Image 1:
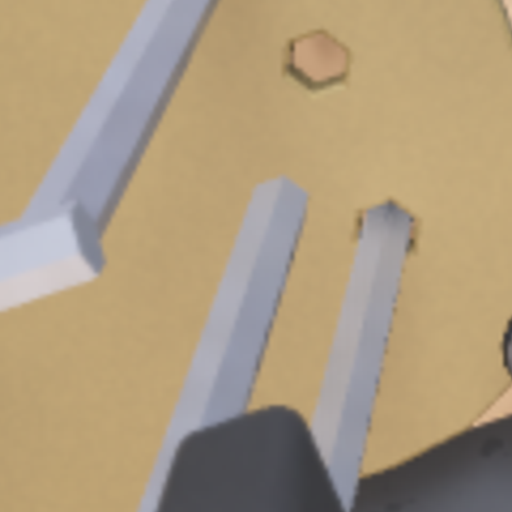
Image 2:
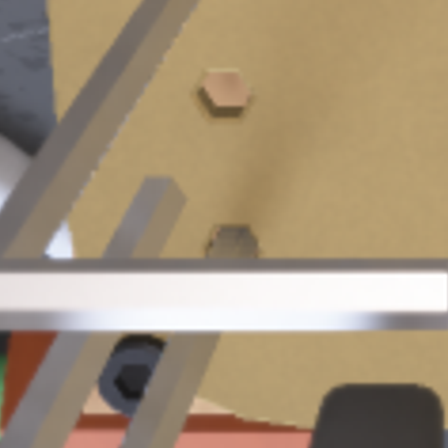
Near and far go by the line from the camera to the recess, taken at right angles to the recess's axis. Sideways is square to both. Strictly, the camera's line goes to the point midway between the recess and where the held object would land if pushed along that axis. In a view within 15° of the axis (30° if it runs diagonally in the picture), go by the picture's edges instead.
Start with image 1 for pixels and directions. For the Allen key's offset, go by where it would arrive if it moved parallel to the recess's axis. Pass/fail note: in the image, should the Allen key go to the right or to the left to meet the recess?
To the left

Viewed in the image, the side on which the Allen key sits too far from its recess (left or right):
Right

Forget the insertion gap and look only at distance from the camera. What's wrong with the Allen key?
Too far from the camera.

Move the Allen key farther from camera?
No
